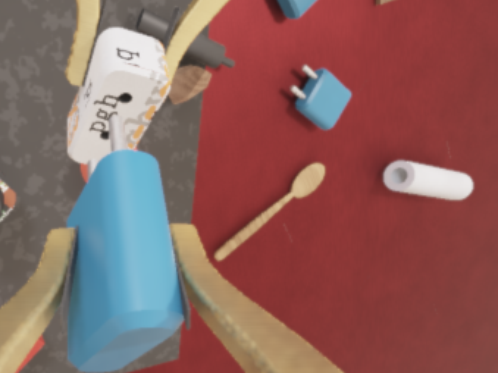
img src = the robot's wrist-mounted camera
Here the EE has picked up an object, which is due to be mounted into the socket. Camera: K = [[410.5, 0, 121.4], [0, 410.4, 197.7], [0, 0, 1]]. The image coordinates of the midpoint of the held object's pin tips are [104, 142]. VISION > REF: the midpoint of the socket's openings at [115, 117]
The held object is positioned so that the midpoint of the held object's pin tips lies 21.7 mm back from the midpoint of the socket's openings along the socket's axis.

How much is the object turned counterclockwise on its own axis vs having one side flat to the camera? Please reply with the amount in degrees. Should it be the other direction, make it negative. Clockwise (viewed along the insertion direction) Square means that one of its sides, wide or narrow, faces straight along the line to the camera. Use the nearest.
-23

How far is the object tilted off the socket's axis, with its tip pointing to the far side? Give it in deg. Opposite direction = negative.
1

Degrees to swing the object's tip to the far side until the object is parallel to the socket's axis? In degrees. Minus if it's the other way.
-1

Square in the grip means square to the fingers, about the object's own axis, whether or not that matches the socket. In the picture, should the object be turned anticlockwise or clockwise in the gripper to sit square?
anticlockwise

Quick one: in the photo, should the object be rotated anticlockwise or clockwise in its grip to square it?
It should be rotated anticlockwise in its grip.

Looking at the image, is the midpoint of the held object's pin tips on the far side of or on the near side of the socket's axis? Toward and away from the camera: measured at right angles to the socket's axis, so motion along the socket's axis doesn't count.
near side

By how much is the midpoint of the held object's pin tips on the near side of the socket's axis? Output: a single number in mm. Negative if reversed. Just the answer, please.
12.2

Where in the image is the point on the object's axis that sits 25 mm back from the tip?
[110, 213]

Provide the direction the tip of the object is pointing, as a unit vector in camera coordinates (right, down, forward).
[-0.08, -0.82, 0.56]

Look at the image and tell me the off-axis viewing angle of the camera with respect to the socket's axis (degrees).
45

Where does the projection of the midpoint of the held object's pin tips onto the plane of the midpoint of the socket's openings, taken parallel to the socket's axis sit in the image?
[101, 91]

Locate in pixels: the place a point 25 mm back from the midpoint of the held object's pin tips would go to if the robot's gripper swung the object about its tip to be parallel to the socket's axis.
[108, 214]
